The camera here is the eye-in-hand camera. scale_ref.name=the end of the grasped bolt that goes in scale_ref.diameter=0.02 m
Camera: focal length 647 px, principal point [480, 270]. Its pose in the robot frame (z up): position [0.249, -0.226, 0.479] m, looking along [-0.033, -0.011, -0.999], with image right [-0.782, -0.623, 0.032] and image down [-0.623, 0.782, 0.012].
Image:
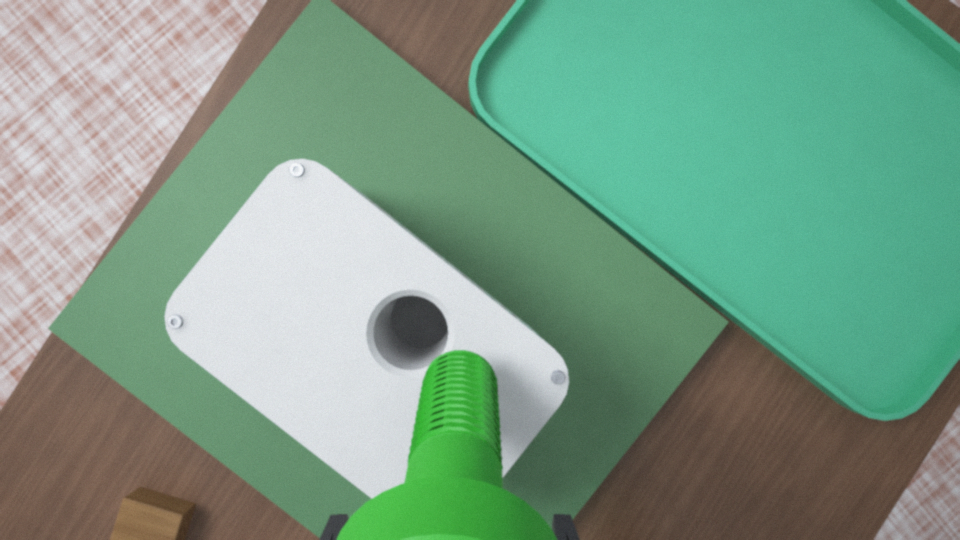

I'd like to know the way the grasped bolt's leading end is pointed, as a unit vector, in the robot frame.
[0.15, -0.23, -0.96]
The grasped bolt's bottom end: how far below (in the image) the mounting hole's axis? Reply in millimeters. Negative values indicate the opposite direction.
+11.9
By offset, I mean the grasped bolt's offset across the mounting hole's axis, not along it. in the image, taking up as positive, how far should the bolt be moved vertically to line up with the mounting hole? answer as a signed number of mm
+11.9 mm
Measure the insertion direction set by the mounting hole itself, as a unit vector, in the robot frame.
[0.00, 0.00, -1.00]
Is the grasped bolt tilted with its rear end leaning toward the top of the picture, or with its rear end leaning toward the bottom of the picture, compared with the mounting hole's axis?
Down
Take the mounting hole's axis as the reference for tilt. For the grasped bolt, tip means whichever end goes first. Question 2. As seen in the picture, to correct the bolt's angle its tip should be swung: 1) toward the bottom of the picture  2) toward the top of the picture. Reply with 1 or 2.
1
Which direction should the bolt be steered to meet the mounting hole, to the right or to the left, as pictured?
It should be steered to the left.
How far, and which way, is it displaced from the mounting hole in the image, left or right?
13.9 mm right
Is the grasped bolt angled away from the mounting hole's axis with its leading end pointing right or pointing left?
Right
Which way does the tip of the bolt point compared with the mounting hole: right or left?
Right
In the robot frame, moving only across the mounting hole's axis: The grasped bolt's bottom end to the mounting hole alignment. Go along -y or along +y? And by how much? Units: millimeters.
0.6 mm -y
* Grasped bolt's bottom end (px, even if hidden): [460, 382]
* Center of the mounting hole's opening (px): [410, 333]
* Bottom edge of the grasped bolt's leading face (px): [460, 413]
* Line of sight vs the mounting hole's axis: 8 degrees
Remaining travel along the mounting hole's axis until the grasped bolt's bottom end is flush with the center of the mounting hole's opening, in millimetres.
Can't tell exactly from nearly end-on: roughly 0 to 18 mm. A look from the side would help.
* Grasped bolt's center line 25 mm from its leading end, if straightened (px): [460, 402]
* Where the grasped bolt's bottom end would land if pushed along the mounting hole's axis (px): [460, 375]
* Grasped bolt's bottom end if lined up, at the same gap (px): [407, 337]
